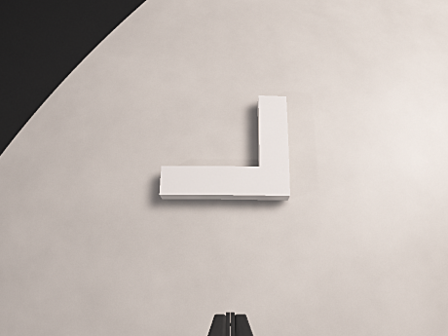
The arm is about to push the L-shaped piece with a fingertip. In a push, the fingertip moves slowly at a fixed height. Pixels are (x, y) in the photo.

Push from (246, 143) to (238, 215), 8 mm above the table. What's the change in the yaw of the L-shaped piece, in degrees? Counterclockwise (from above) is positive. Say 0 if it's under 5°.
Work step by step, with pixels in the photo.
In the photo, it goes mostly down.
The center of mass is at (244, 162).
The push's line passes through the center of mass.
Pushing down, through the center of mass, slides it with almost no turn.
Answer: 0
